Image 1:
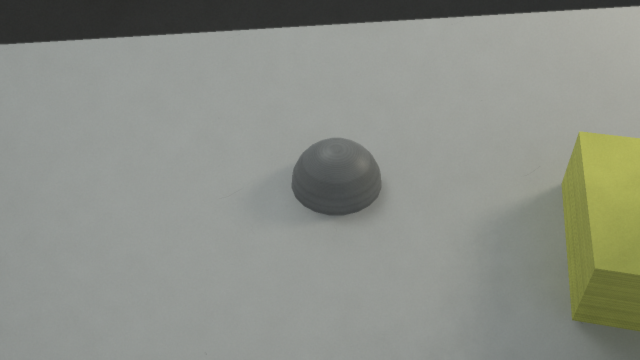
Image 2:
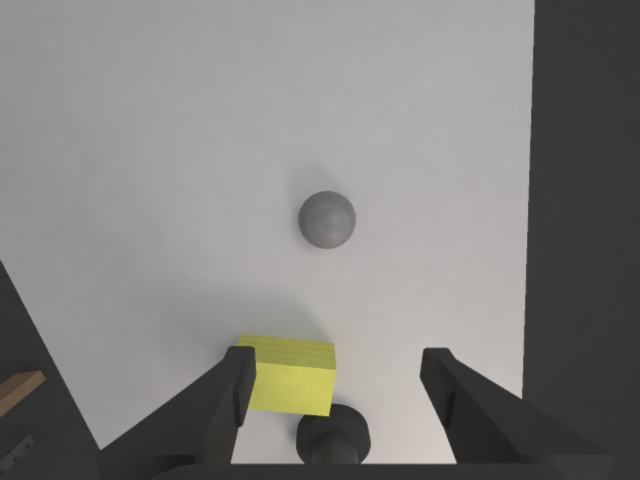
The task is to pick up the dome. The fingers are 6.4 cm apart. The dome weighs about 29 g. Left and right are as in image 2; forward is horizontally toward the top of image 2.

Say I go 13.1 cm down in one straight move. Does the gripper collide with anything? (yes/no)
no
